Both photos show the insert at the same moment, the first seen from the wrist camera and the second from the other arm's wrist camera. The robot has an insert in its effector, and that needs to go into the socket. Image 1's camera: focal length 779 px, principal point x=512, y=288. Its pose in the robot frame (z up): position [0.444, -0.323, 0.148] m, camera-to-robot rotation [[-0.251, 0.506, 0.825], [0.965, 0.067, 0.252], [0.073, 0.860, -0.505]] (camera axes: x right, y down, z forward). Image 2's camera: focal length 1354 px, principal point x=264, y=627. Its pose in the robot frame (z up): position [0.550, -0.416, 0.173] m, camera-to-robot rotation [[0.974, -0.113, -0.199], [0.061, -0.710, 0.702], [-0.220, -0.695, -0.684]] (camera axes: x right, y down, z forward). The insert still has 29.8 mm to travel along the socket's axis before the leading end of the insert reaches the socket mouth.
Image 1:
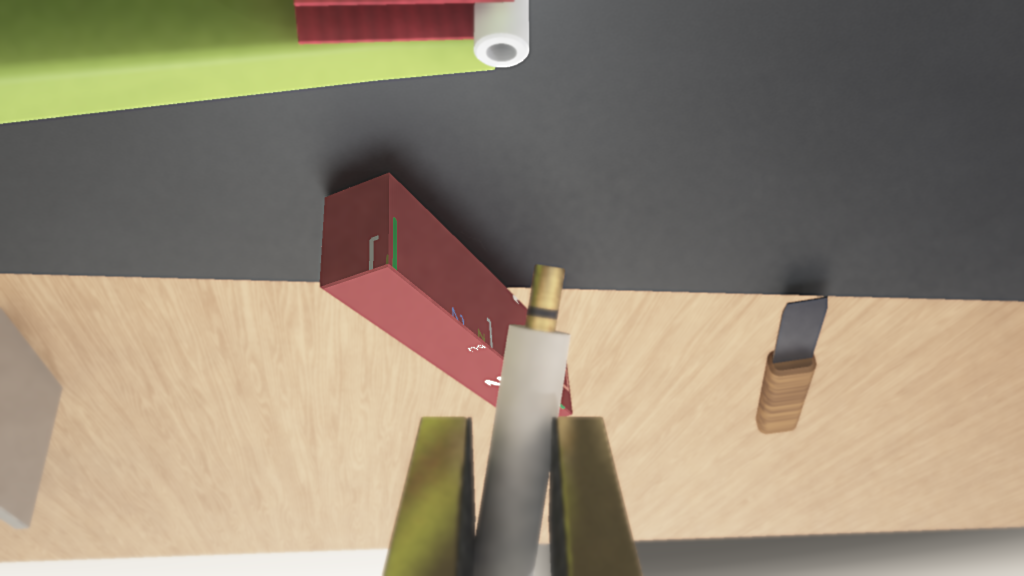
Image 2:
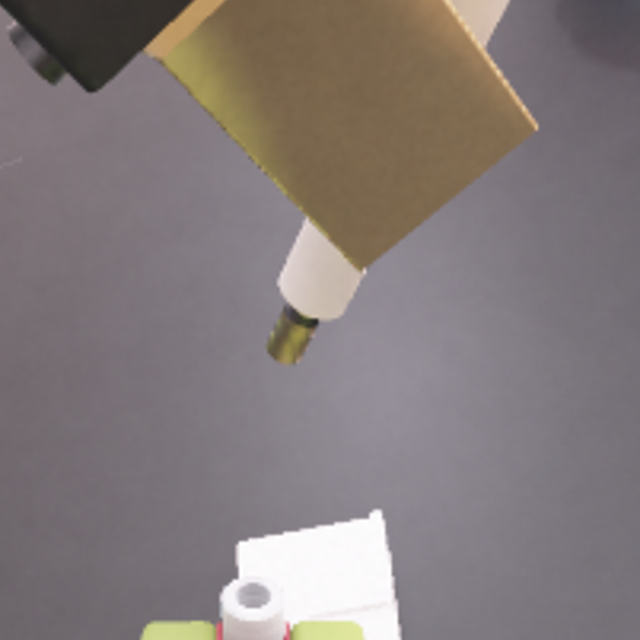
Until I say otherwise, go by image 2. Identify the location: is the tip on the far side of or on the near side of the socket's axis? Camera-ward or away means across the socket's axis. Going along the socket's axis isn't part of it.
Far side

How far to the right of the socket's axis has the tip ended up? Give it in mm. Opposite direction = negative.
3.3

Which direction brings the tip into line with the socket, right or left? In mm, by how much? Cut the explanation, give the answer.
3.3 mm left

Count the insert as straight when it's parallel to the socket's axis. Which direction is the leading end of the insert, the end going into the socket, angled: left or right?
left

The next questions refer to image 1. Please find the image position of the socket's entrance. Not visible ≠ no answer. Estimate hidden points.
x=501, y=52

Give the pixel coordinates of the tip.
x=549, y=266

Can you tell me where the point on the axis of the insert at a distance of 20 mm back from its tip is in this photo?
x=526, y=415

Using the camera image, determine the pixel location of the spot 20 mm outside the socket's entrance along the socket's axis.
x=500, y=183

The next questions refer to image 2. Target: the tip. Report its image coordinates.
x=283, y=352

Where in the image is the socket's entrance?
x=253, y=595

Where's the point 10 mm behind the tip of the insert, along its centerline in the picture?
x=318, y=280

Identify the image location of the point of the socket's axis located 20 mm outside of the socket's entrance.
x=252, y=466

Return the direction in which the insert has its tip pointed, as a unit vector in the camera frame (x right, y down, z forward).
[-0.35, 0.58, 0.73]

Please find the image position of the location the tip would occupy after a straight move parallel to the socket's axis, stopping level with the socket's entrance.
x=280, y=554

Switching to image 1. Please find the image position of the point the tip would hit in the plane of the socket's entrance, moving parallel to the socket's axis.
x=546, y=72
